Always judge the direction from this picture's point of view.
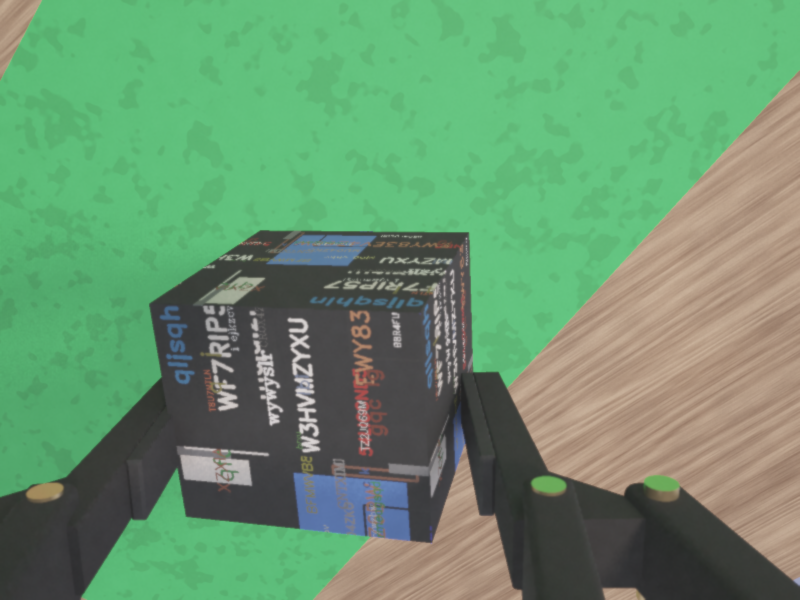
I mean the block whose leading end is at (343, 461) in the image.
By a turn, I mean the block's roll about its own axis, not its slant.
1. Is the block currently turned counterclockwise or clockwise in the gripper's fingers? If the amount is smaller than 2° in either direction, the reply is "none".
Clockwise

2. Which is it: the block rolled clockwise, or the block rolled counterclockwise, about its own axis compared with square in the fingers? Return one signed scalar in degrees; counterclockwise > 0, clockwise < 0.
-14

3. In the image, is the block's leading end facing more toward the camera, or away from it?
Away
